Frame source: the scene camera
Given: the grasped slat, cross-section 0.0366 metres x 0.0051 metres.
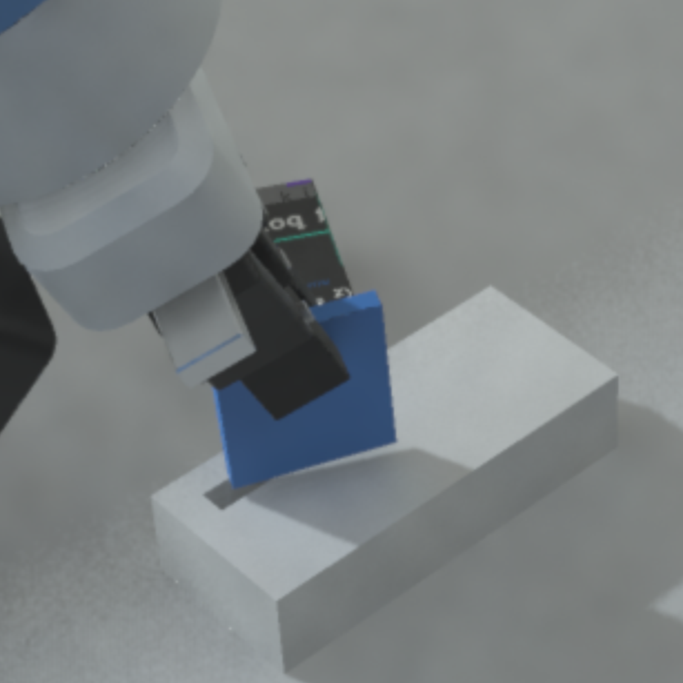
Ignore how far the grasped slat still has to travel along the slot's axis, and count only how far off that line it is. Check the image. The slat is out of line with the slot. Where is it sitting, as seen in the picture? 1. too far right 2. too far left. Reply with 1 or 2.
1

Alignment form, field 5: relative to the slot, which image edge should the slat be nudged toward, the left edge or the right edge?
Left edge

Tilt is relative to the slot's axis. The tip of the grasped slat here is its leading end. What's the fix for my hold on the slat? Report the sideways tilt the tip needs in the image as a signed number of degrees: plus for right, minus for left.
-2°

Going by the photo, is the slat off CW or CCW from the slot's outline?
It's off 23° CW.

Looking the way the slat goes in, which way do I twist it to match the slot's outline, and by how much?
Counterclockwise, 23°

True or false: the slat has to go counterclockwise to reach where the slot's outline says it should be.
True.

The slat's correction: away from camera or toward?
Away from the camera.
